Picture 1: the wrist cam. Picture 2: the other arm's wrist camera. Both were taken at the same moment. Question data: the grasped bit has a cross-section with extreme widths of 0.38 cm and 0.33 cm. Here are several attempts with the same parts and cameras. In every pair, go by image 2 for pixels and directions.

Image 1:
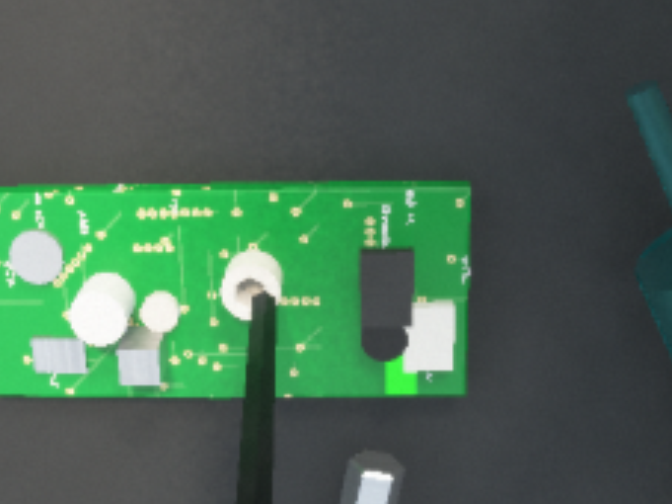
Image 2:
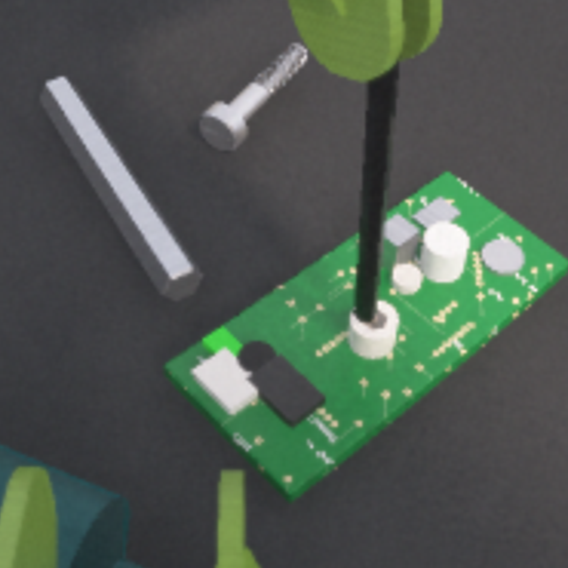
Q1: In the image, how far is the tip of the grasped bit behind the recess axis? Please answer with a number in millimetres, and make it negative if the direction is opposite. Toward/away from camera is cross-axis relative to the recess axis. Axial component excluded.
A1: -1.3

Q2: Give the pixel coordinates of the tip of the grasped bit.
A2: (365, 314)

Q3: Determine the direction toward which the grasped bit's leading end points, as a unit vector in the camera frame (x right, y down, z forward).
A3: [0.04, 0.65, 0.76]

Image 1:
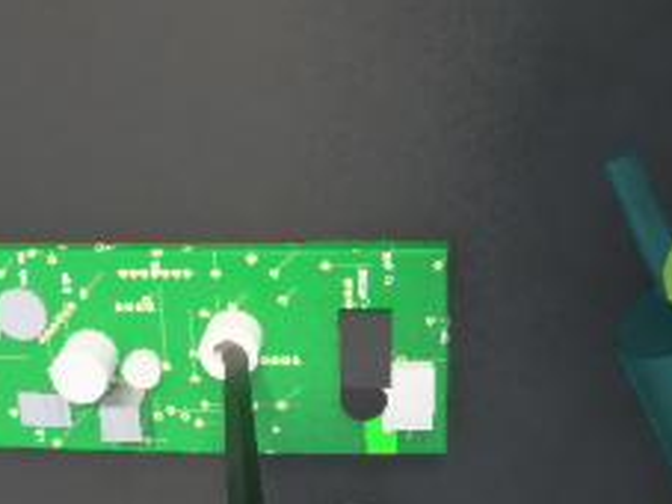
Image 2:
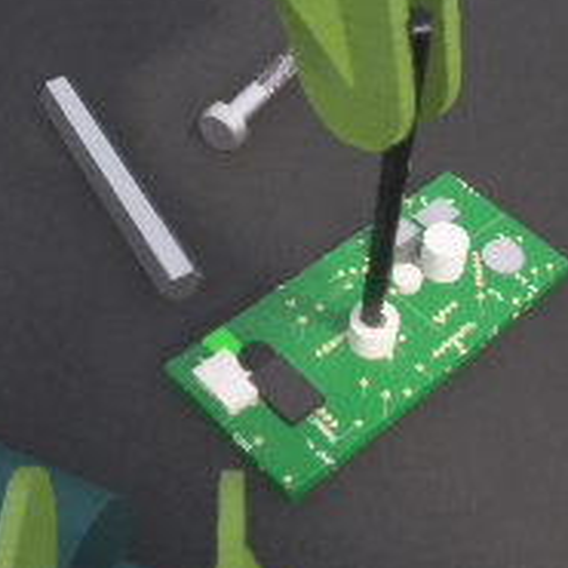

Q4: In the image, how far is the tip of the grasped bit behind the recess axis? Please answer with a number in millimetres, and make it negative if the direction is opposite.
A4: -0.8

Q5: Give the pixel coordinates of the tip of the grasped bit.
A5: (370, 318)

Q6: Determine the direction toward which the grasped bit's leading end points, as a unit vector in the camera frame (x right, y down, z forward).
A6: [0.03, 0.51, 0.86]

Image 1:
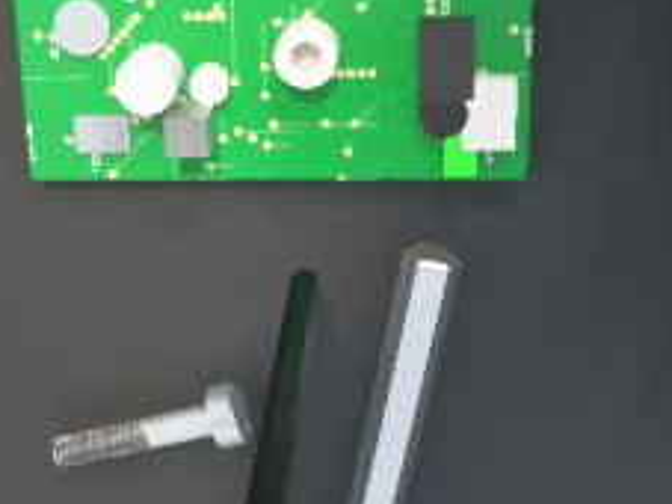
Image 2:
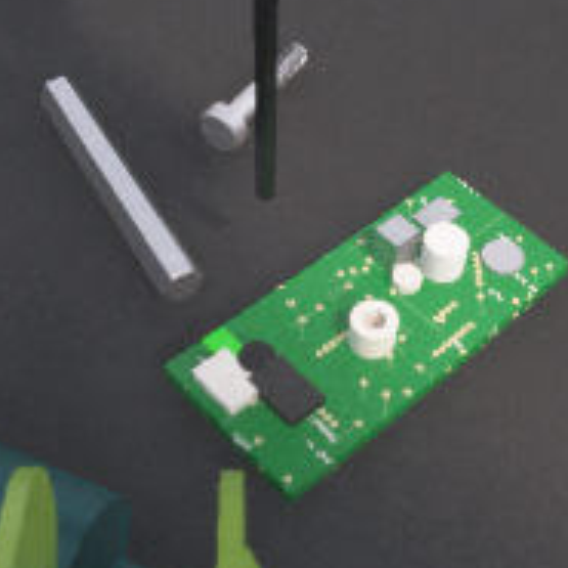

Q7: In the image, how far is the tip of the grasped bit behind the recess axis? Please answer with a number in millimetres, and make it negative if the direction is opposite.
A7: 18.9

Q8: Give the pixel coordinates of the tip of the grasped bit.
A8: (264, 193)

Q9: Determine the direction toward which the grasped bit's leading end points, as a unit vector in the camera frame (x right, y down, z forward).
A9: [0.00, 0.68, 0.73]

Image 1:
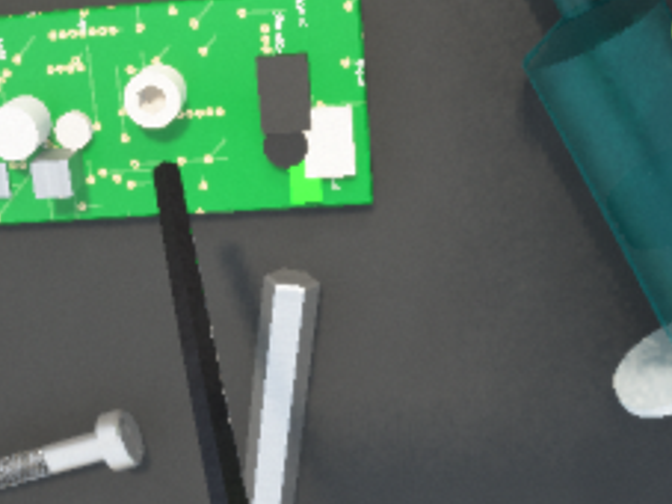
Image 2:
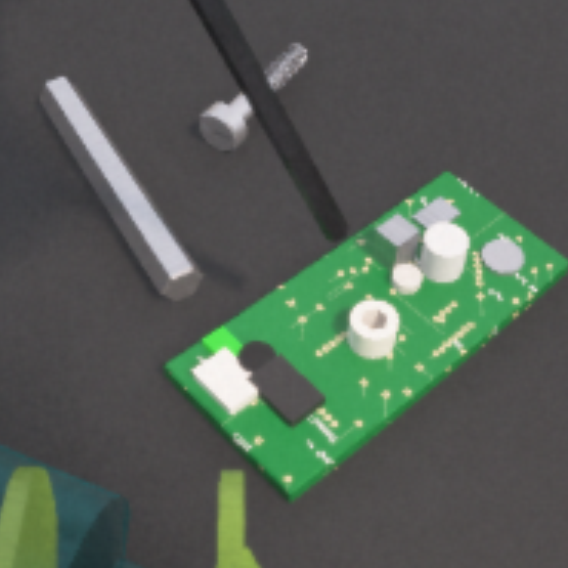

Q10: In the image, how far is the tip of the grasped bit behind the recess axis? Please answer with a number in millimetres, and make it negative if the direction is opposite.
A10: -1.8

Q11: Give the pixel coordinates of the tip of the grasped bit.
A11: (338, 233)

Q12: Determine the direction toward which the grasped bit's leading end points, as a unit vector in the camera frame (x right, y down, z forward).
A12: [0.43, 0.71, 0.56]

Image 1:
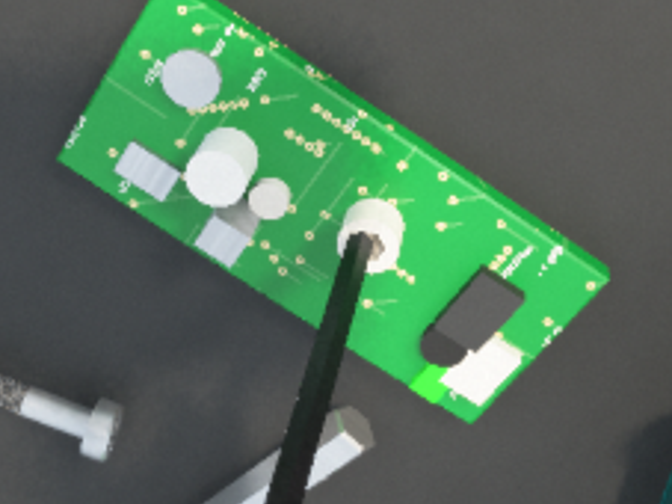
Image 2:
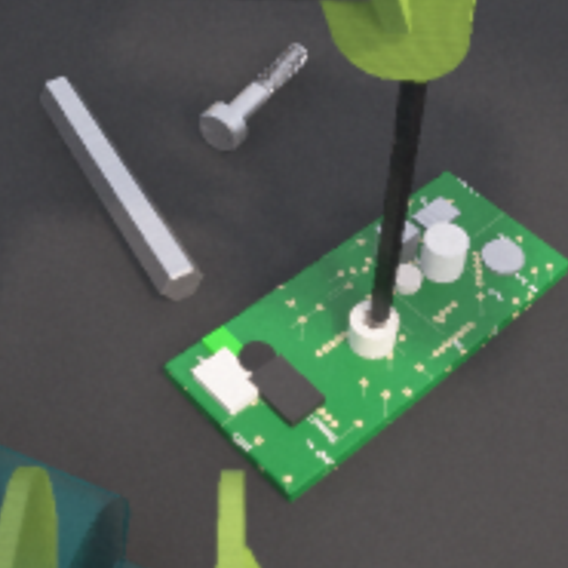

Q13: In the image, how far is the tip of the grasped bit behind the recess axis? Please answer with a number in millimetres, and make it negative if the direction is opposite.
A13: 0.9

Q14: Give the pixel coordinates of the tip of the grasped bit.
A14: (379, 314)

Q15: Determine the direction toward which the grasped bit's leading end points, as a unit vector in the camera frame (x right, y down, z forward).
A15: [0.00, 0.68, 0.73]

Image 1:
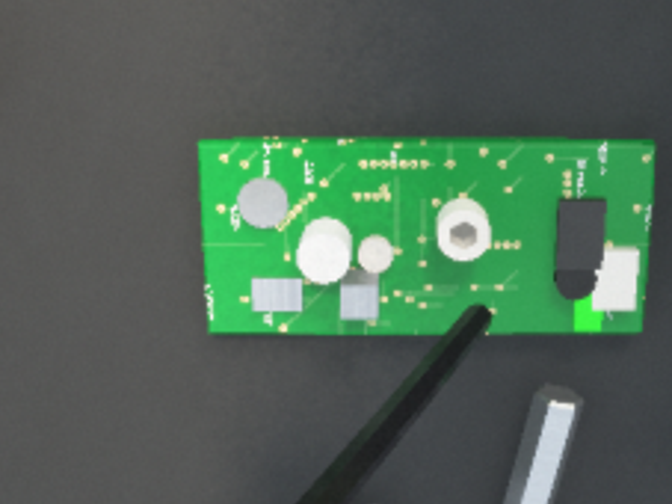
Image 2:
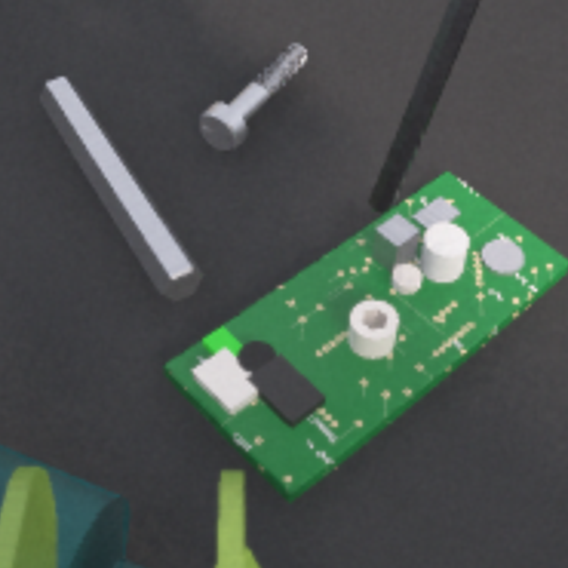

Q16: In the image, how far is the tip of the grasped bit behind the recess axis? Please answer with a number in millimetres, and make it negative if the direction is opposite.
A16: 0.4

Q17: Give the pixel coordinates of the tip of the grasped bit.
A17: (379, 207)

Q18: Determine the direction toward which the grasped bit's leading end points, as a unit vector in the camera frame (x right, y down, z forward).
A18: [-0.28, 0.80, 0.53]
